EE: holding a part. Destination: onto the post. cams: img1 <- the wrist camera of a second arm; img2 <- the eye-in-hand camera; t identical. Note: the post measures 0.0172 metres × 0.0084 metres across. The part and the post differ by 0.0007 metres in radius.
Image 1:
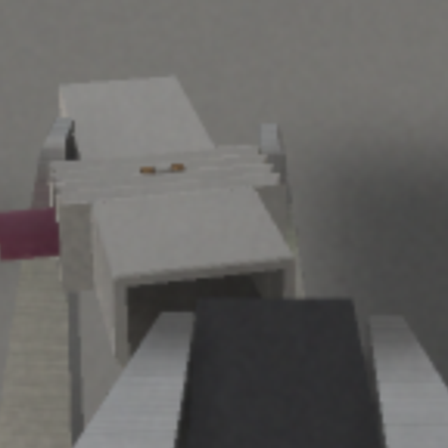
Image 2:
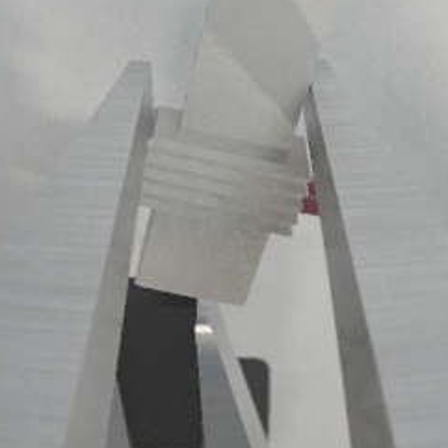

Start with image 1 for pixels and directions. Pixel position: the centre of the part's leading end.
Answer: (206, 313)
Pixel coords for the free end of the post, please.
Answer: (274, 331)
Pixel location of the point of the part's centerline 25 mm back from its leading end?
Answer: (166, 218)
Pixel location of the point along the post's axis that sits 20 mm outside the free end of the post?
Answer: (270, 256)
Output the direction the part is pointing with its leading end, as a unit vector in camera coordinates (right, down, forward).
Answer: [0.24, 0.35, -0.91]
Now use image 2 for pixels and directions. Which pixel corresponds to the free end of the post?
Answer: (154, 291)
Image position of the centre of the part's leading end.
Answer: (191, 276)
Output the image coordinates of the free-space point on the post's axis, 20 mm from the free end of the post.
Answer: (148, 218)
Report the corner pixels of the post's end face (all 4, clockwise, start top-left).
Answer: (115, 275), (197, 279), (195, 308), (109, 303)
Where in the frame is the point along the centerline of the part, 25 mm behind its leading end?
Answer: (221, 176)
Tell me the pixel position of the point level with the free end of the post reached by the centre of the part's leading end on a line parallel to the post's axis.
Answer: (192, 295)
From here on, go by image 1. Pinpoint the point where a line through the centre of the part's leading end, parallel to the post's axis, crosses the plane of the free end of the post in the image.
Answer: (205, 336)
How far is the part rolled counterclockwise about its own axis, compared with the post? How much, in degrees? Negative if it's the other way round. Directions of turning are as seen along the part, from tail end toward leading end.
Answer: -0.1
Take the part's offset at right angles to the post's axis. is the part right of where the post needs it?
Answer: no
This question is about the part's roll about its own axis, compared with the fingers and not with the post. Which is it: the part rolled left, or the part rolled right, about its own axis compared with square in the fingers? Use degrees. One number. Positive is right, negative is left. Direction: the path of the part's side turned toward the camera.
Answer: -1.4
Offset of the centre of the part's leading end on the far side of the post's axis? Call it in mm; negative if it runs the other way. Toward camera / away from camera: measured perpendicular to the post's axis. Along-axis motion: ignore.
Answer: 1
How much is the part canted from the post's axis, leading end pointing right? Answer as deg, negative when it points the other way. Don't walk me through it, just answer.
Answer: 13.5
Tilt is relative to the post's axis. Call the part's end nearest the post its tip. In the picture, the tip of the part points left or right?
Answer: right
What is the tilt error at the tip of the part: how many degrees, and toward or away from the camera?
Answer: 4.2° away from the camera
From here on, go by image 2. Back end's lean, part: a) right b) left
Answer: a
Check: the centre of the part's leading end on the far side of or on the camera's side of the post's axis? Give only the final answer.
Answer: camera's side
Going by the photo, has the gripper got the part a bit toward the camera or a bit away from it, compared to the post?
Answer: A bit toward the camera, 2 mm.
